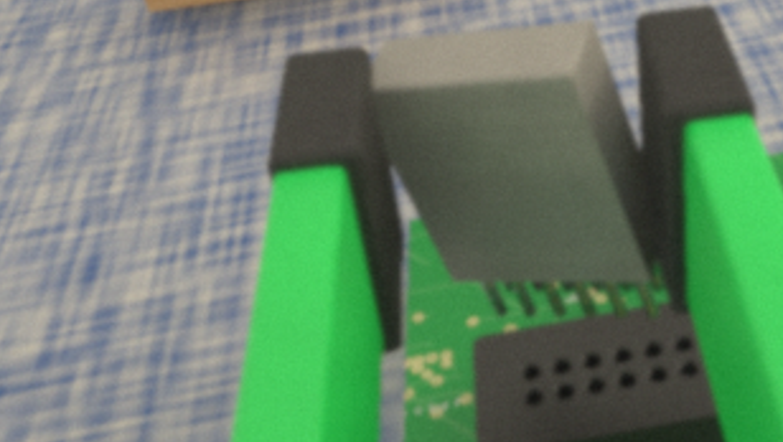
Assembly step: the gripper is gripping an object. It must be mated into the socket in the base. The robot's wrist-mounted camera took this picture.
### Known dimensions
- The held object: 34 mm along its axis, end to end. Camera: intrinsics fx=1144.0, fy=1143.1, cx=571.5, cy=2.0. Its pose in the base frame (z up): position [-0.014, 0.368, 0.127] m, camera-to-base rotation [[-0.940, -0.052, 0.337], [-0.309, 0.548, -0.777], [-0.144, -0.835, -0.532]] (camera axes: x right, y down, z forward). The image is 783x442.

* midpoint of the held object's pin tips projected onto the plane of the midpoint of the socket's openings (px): [592, 363]
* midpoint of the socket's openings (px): [609, 369]
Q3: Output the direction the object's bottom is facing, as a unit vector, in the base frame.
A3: [-0.14, -0.07, -0.99]
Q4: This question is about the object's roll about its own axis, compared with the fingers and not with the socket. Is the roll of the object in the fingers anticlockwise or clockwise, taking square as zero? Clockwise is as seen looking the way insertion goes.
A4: clockwise
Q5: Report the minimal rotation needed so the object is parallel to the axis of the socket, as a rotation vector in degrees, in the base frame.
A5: [4, -8, 0]
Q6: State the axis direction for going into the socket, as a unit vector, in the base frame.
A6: [0.00, 0.00, -1.00]
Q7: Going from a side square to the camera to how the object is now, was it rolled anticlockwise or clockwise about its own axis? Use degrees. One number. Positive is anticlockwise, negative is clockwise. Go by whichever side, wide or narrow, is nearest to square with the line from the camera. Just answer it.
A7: -33
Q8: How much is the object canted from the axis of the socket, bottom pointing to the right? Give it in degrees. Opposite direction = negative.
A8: 9
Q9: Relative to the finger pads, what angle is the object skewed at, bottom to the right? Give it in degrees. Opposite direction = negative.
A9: 13
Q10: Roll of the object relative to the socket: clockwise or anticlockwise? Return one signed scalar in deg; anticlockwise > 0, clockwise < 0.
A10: -21
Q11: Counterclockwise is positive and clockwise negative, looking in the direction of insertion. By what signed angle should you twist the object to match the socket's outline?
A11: +21°
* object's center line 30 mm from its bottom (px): [487, 90]
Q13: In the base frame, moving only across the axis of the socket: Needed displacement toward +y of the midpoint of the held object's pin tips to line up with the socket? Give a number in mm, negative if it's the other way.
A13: 1
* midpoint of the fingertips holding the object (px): [514, 129]
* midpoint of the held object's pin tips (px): [579, 299]
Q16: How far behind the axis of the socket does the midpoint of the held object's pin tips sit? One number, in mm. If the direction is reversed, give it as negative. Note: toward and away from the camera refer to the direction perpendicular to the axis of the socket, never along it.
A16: 1
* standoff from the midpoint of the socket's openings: 10 mm
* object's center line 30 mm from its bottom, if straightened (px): [534, 78]
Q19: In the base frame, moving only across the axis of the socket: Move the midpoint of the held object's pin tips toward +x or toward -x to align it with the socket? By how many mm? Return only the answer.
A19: -x, 2 mm
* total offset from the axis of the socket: 2 mm
